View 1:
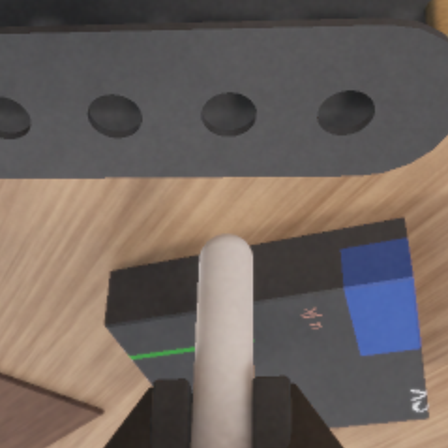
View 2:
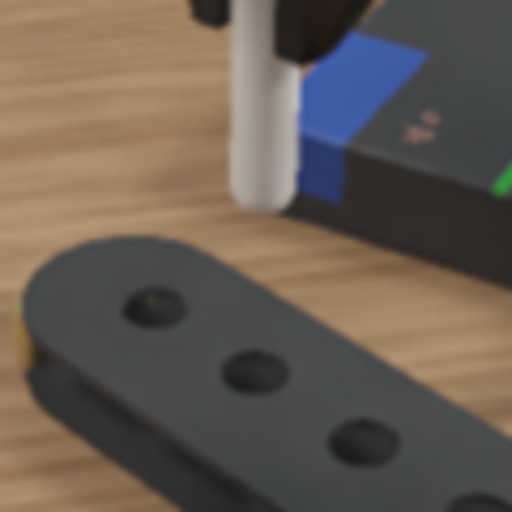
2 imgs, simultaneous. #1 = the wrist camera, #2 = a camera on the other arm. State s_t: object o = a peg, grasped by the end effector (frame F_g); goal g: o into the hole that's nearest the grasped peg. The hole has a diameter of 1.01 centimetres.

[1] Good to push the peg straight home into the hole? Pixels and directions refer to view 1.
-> Yes. It's lined up and straight, so guide it straight in.
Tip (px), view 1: (226, 240)
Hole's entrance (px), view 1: (229, 115)
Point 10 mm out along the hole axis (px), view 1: (228, 155)
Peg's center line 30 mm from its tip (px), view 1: (222, 408)
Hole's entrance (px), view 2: (255, 372)
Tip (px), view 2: (262, 208)
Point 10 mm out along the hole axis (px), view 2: (256, 316)
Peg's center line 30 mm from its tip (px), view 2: (267, 13)
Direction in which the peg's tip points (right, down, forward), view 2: [0.01, 0.80, 0.60]
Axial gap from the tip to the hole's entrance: 28.2 mm
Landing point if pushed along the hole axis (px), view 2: (258, 371)
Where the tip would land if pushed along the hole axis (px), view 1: (228, 117)
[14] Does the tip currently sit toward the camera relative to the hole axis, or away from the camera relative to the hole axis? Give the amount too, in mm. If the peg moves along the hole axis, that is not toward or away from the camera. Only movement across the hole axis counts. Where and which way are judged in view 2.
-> Away, 0.3 mm
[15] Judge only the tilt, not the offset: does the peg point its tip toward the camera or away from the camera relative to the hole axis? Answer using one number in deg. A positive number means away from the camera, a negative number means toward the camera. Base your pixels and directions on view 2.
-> +0.6
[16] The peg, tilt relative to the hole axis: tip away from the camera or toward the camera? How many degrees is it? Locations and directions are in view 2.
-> Away, 0.6°
